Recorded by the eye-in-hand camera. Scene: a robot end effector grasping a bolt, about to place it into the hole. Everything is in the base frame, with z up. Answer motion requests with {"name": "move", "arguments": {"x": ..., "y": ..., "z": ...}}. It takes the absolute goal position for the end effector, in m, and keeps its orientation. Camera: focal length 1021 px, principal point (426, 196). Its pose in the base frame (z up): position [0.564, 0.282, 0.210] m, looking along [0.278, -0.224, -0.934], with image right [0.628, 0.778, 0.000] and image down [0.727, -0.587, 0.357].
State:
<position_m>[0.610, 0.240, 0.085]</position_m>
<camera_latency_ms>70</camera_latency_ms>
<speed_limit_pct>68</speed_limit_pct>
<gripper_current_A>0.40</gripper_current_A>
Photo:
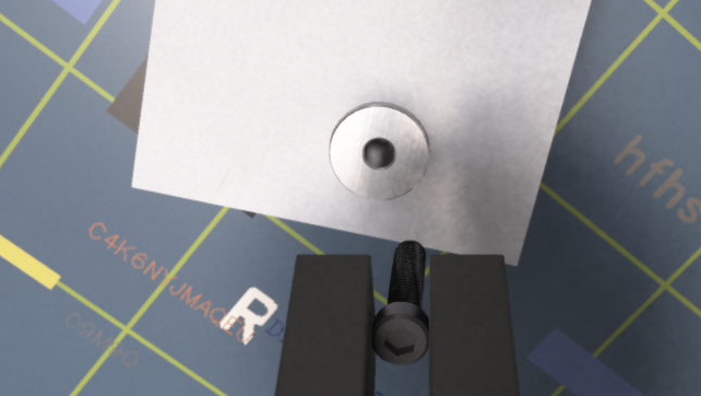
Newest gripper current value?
0.40 A

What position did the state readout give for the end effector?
[0.610, 0.240, 0.085]

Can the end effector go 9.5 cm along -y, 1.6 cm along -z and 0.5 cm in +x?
{"name": "move", "arguments": {"x": 0.615, "y": 0.145, "z": 0.069}}
